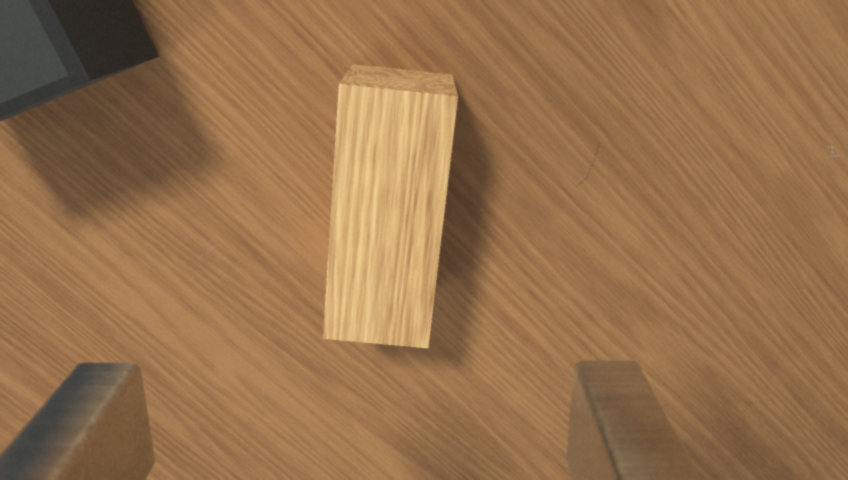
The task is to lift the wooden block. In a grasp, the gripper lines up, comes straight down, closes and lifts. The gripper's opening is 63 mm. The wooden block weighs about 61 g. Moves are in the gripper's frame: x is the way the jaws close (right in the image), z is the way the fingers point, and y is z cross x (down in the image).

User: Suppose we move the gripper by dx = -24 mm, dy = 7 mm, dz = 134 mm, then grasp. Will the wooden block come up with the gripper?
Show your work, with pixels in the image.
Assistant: Open fingertips: (220, 196) and (415, 196)
Their height above the table: 13 mm
Way in: a finger hits the wooden block at (419, 252).
Answer: No.

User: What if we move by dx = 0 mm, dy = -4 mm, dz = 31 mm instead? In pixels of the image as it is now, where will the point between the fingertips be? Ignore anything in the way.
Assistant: (371, 302)

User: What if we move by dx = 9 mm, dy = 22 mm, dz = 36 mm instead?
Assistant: (422, 407)
